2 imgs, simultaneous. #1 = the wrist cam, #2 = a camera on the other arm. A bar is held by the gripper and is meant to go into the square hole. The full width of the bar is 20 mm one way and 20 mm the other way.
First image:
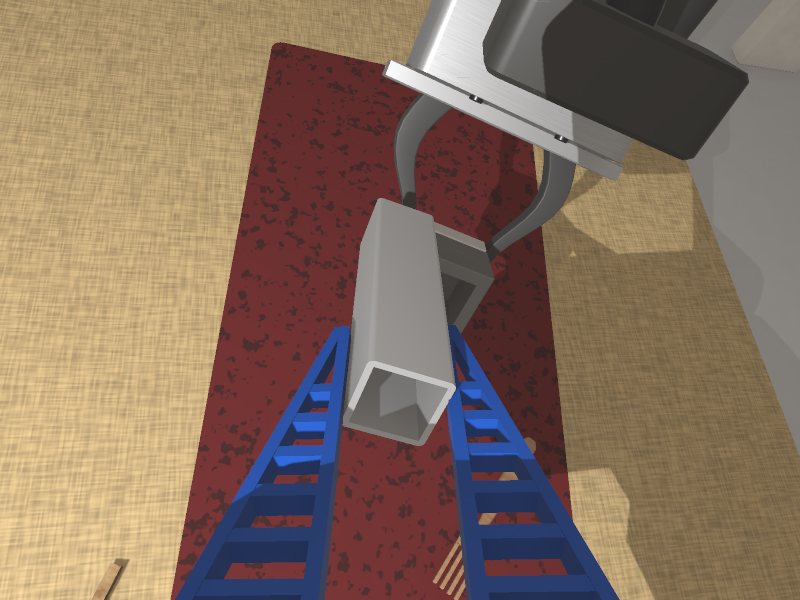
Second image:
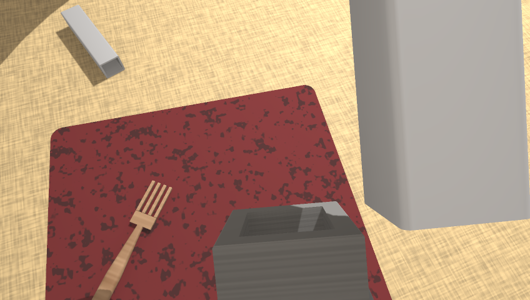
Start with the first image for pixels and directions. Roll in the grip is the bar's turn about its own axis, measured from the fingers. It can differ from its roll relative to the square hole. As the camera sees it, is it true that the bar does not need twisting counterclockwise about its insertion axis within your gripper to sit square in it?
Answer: No
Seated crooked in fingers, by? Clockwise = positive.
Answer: +22°
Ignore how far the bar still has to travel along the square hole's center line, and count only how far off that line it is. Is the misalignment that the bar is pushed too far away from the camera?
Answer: No
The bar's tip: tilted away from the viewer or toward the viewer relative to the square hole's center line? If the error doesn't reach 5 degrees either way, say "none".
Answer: none
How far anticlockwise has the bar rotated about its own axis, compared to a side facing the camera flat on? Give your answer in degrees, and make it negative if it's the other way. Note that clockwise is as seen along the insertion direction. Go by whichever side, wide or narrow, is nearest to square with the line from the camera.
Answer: -21
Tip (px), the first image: (396, 232)
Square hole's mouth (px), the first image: (439, 297)
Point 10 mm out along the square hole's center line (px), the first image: (440, 312)
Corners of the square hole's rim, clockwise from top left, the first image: (425, 266), (476, 285), (451, 327), (402, 309)
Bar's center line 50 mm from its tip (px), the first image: (396, 314)
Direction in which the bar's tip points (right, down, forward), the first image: [0.00, -0.54, 0.84]
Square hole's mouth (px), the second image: (285, 219)
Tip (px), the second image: (435, 208)
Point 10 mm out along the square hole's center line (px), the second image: (281, 179)
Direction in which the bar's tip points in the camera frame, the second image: [0.09, 0.99, 0.06]
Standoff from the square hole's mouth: 0.0056 m
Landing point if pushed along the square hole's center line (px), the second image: (437, 239)
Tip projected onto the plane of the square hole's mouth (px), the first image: (396, 225)
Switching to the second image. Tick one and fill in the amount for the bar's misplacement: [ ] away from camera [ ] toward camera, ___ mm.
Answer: Toward camera, 15.8 mm
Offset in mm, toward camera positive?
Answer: 15.8 mm
